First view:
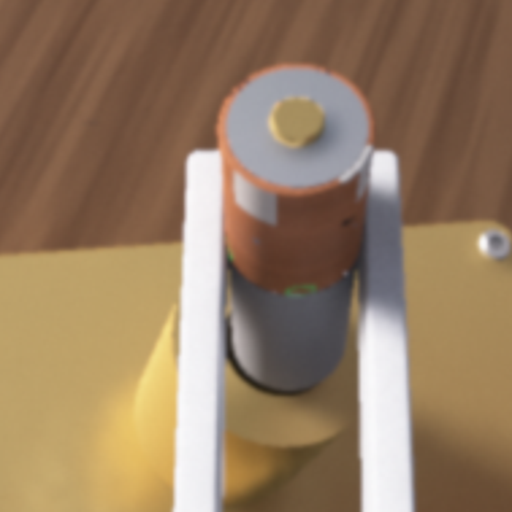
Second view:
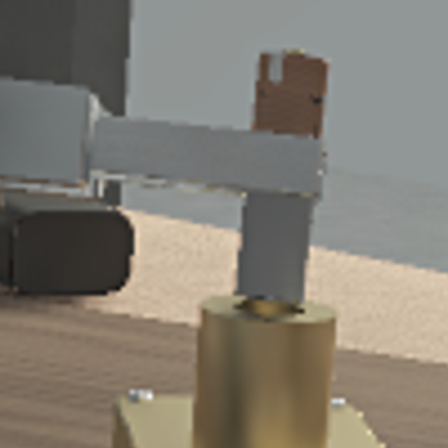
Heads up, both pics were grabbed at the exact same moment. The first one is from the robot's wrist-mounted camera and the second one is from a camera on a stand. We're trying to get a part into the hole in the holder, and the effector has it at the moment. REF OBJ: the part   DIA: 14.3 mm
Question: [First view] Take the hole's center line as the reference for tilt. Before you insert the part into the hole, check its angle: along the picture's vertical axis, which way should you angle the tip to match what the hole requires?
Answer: Up

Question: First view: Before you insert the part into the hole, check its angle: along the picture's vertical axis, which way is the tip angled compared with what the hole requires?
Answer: Down

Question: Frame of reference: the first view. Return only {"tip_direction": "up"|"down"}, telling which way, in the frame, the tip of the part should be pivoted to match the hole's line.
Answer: {"tip_direction": "up"}

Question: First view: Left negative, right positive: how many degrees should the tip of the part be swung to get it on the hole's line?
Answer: -14°

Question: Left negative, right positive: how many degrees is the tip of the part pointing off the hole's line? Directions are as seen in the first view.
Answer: 14°

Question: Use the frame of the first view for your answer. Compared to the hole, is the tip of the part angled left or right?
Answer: Right.

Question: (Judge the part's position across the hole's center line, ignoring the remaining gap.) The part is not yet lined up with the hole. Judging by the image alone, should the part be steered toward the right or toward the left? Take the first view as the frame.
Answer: Toward the left
